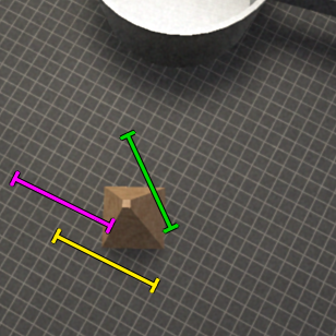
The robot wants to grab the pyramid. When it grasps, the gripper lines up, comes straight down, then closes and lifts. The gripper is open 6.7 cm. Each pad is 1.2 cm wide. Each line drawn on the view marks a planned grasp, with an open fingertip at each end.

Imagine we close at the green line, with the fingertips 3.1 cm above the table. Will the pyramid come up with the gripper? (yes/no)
no
